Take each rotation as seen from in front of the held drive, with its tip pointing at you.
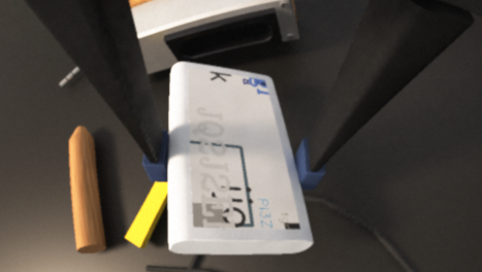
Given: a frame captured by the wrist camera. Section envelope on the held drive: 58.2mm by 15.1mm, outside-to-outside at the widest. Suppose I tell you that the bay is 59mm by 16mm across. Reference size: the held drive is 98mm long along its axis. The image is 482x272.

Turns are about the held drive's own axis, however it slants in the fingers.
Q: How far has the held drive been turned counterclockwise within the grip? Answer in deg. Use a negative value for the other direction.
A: 14.9
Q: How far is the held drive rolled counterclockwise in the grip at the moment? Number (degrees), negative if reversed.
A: 14.9
